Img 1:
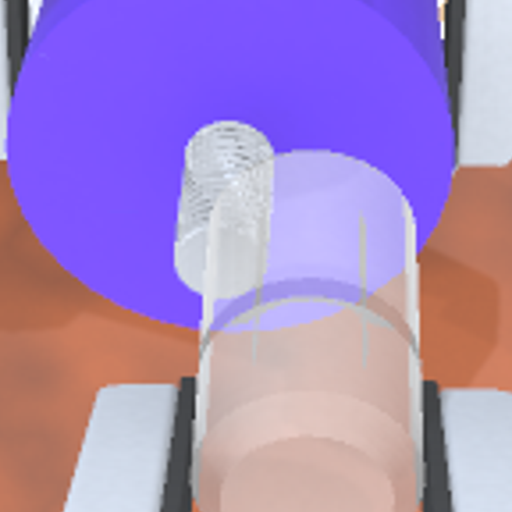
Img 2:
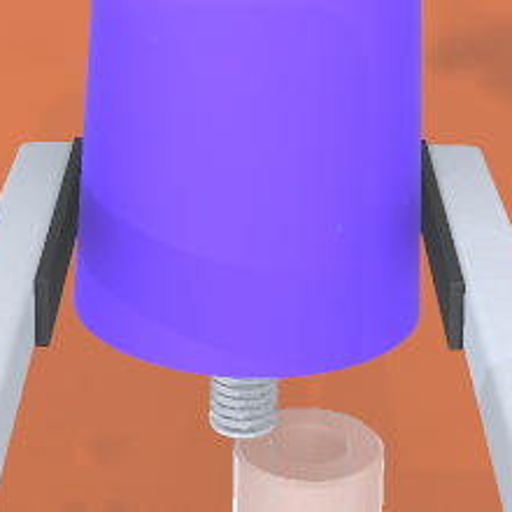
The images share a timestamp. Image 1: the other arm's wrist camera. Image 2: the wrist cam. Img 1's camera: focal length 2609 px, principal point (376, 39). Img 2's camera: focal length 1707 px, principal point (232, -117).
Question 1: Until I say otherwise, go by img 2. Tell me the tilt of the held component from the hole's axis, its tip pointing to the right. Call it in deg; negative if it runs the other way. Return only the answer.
-1
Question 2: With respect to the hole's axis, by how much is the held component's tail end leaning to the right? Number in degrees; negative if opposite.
1
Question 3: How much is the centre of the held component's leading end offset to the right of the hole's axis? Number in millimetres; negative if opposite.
-6
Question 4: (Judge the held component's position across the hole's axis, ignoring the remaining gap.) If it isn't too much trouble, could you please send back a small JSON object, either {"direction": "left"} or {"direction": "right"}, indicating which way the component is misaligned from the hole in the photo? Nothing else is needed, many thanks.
{"direction": "left"}
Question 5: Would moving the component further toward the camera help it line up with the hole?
Yes
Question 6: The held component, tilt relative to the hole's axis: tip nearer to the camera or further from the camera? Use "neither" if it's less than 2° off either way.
neither
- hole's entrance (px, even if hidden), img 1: (312, 230)
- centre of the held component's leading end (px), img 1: (220, 263)
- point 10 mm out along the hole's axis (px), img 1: (313, 137)
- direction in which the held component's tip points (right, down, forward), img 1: [0.00, 0.53, -0.85]
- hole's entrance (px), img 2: (309, 443)
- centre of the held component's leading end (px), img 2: (242, 422)
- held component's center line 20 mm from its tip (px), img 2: (249, 204)
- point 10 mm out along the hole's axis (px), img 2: (311, 334)
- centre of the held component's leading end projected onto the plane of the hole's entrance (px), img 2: (242, 425)
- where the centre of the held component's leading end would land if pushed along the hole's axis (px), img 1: (220, 265)
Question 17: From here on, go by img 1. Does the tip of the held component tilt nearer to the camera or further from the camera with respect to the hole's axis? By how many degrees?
1° nearer
